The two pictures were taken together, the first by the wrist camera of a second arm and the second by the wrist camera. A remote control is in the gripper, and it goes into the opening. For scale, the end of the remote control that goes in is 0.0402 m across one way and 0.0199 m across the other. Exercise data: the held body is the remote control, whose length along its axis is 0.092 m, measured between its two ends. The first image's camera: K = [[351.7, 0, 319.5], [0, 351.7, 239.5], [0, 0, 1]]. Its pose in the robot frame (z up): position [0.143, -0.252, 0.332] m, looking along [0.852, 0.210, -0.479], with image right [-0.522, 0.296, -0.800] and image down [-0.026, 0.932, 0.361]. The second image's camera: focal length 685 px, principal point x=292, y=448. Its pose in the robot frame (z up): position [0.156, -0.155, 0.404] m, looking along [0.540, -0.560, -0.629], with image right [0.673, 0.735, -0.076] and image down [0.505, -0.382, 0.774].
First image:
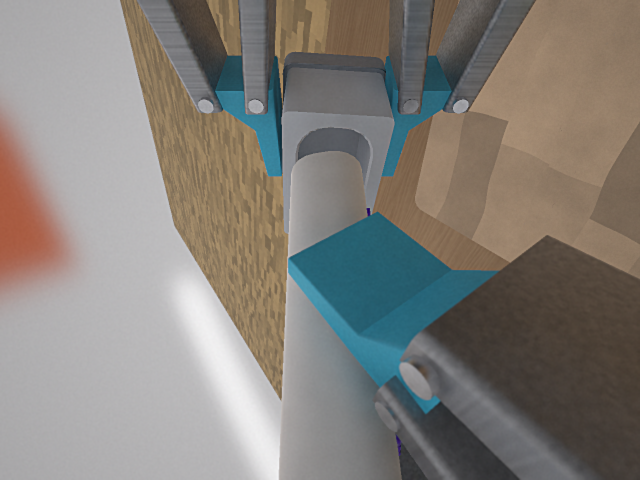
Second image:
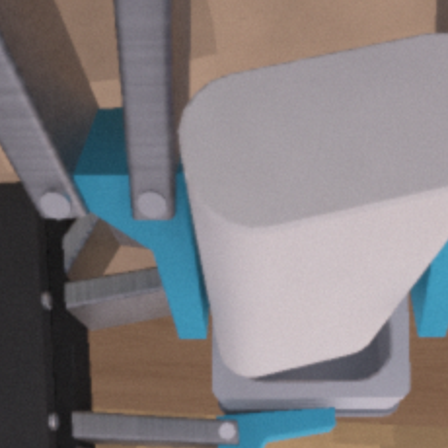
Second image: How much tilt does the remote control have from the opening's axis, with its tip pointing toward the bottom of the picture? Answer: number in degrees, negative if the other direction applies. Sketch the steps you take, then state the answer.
Tip at x=295, y=327
50 mm back along its center line: x=315, y=256
If it were straight, that would be at x=297, y=262
The difference has a component of 5.9 px toward the top of the picture
At about 5.48 px/mm, that's 5.9 / 5.48 = 1.1 mm
Its rear end leans asin(1.1 / 50) = 1° that way, so its tip points toward the bottom of the picture
=> 1
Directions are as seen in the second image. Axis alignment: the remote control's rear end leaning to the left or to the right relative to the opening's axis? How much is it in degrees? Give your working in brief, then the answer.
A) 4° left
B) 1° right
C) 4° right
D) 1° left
Tip at x=295, y=327
50 mm back along its center line: x=315, y=256
If it were straight, that would be at x=297, y=262
The difference has a component of 18.3 px to the right
At about 5.58 px/mm, that's 18.3 / 5.58 = 3.3 mm
Its rear end leans asin(3.3 / 50) = 4° that way, so its tip points to the left
=> C
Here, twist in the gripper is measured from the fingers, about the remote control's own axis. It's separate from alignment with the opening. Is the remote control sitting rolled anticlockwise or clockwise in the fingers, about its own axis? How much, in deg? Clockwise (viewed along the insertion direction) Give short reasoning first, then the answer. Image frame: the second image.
Across its tip, its midline runs from x=220, y=345 to x=370, y=309
Square in the fingers, that would run from x=218, y=326 to x=372, y=328
So it's rolled about 14° anticlockwise
=> 14° anticlockwise
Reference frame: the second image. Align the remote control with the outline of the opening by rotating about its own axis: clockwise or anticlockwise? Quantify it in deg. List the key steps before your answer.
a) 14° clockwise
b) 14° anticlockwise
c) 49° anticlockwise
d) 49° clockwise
Across its tip, its midline runs from x=220, y=345 to x=370, y=309
Matched to the opening, that would run from x=218, y=326 to x=372, y=327
So it's rolled about 14° anticlockwise
=> a
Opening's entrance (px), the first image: x=331, y=185
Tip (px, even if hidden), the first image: x=332, y=201
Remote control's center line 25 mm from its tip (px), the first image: x=336, y=270
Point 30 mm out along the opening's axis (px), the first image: x=333, y=255
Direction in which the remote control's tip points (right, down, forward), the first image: [-0.02, -0.81, 0.59]
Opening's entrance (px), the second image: x=310, y=337
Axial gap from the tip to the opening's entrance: 12.1 mm
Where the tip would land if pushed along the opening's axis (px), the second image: x=295, y=337
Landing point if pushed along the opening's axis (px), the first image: x=331, y=175
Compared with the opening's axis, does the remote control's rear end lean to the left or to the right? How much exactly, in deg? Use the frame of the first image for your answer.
1° right
